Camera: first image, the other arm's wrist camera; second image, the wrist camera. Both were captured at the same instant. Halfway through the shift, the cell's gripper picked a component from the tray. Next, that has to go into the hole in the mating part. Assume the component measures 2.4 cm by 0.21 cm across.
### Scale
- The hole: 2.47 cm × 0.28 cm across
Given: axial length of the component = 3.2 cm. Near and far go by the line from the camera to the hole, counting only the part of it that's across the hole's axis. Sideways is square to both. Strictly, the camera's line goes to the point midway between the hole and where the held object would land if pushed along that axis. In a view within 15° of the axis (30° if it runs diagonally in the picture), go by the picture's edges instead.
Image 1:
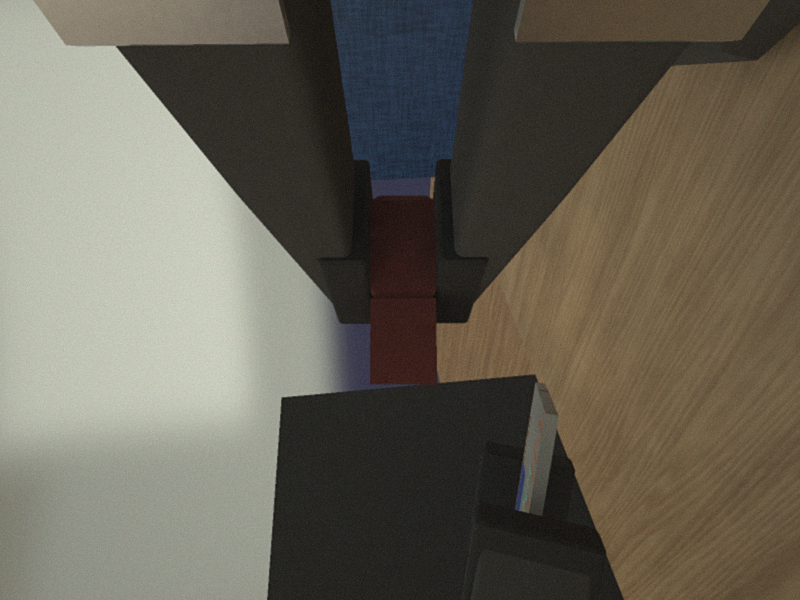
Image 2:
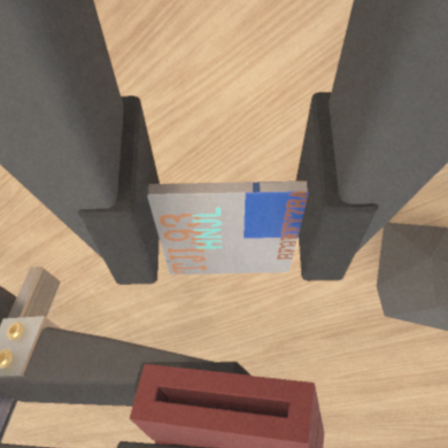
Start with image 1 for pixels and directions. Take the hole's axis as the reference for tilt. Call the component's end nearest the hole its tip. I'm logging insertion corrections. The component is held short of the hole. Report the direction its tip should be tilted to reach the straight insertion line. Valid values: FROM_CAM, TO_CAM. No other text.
FROM_CAM

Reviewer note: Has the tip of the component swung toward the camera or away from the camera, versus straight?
The tip has swung 11° toward the camera.

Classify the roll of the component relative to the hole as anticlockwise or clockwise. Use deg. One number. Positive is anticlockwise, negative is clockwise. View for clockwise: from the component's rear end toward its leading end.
11

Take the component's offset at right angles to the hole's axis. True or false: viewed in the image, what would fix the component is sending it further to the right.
False

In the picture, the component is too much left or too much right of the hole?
Too much right
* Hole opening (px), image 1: (403, 382)
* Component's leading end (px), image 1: (545, 396)
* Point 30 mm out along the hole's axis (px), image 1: (404, 549)
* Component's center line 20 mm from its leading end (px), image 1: (528, 499)
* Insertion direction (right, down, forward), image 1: [0.00, -0.99, 0.15]
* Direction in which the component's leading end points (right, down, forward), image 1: [0.14, -0.99, -0.07]
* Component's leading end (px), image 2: (229, 269)
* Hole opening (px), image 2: (220, 400)
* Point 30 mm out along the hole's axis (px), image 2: (174, 325)
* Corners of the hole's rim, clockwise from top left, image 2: (158, 385), (289, 401), (287, 417), (154, 400)
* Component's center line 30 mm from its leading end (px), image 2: (228, 194)
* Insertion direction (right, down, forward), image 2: [0.20, 0.56, 0.81]
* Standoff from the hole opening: 2.5 mm
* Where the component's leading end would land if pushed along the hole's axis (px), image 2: (231, 275)
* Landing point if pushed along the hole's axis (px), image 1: (545, 382)

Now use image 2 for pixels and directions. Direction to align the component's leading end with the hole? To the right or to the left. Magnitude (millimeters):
Left, 12.0 mm

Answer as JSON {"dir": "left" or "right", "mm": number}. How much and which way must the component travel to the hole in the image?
{"dir": "left", "mm": 12.0}
